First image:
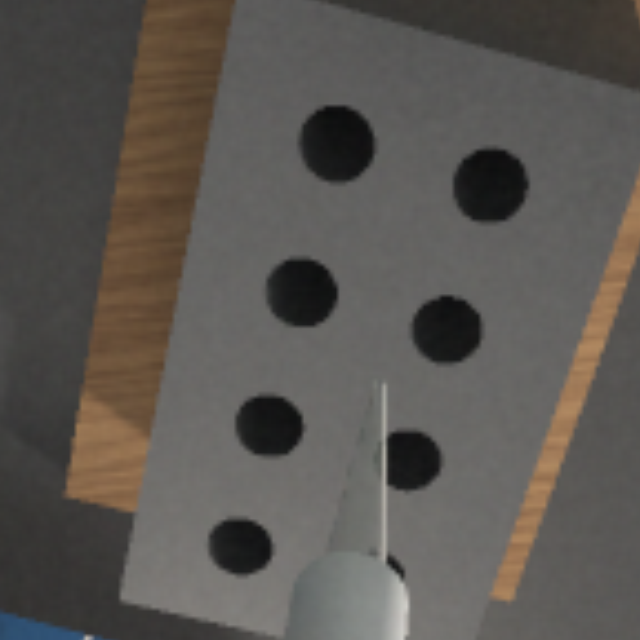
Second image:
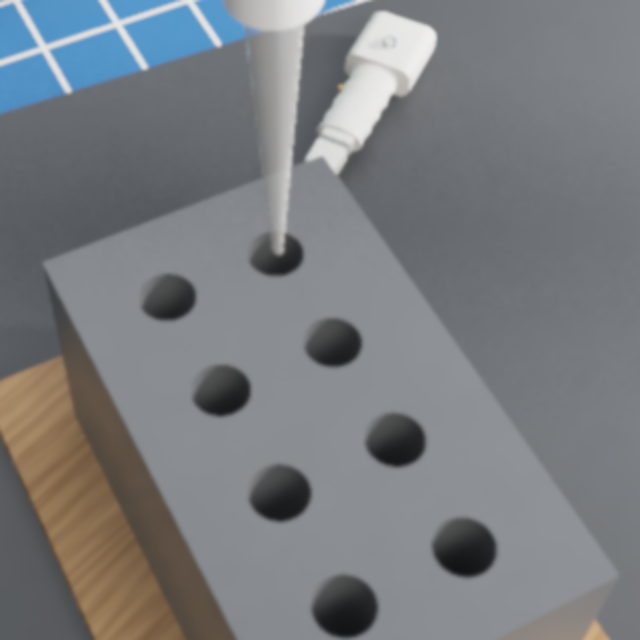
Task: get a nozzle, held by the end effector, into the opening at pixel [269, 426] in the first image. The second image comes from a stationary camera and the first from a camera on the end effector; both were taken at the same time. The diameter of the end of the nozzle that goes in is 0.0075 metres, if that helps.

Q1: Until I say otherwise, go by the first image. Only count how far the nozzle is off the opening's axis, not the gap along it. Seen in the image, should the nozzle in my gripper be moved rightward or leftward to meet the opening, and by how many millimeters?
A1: Leftward, 13.9 mm
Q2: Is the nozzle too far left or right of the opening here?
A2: right
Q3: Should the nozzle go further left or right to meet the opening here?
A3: left
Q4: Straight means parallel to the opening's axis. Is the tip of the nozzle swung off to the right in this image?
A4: Yes.
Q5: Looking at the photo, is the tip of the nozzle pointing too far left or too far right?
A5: It's pointing too far right.
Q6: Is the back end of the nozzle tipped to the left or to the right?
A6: left
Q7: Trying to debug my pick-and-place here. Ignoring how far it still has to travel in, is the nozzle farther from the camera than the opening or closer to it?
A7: Closer
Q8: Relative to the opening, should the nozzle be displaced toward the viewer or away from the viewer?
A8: Away from the viewer
